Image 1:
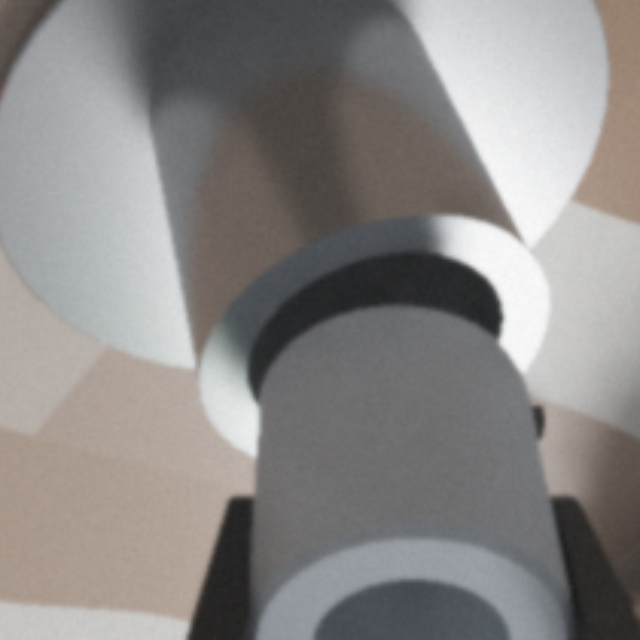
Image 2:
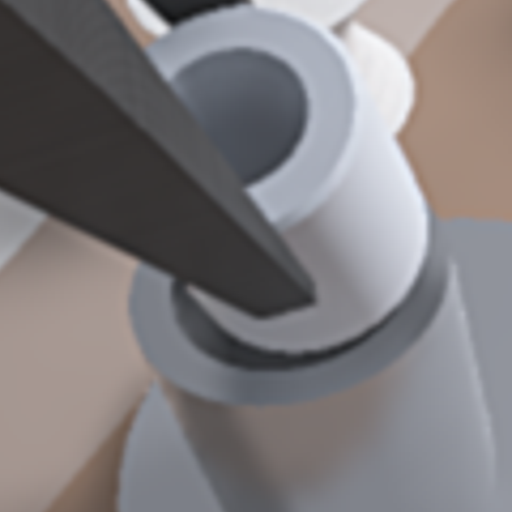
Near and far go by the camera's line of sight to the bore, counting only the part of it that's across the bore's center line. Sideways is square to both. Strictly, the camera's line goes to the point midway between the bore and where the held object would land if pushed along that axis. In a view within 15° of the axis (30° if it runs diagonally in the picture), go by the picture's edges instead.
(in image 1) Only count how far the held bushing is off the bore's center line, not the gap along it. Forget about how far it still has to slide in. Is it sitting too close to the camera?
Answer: No
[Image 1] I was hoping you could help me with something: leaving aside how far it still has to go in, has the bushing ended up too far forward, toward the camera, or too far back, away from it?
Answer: back
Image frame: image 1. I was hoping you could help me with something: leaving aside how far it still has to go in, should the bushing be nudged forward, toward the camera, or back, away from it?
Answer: forward
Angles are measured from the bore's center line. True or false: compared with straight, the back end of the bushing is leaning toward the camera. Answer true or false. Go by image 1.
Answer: true
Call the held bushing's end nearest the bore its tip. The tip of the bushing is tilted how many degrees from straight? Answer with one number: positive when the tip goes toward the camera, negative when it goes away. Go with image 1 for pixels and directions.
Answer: -10.0°
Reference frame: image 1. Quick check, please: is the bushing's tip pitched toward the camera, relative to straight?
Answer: No
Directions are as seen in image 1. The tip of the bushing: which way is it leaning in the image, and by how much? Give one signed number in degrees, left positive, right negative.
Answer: -11.4°
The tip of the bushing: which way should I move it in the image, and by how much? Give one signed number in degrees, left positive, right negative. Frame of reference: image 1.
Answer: 11.4°
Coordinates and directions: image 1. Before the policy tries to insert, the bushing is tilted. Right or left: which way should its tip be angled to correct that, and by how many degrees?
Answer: Left, 11.4 degrees
